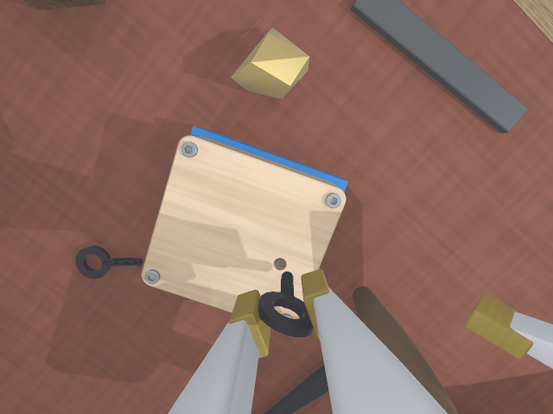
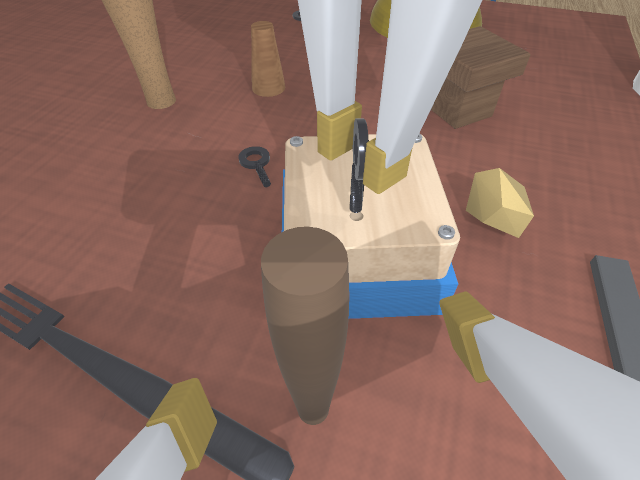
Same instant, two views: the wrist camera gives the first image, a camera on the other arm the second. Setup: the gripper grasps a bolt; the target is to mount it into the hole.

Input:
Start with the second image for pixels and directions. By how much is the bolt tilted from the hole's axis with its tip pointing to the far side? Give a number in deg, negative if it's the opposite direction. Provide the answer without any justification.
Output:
0

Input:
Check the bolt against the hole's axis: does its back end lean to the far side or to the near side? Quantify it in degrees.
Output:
0°

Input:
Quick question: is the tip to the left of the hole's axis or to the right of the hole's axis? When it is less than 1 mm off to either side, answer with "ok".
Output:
ok

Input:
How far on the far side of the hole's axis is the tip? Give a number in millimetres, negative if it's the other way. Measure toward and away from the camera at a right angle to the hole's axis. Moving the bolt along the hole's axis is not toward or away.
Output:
-4

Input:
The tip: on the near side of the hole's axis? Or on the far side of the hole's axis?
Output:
Near side
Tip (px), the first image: (287, 276)
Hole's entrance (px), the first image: (280, 264)
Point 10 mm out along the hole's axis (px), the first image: (279, 273)
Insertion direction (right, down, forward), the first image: [0.01, -0.19, 0.98]
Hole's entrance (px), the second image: (356, 215)
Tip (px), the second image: (355, 208)
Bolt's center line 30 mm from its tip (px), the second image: (360, 144)
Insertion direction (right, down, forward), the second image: [0.01, 0.65, 0.76]
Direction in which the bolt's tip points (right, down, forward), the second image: [0.01, 0.65, 0.76]
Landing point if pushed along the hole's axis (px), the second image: (354, 222)
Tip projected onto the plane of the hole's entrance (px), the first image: (287, 269)
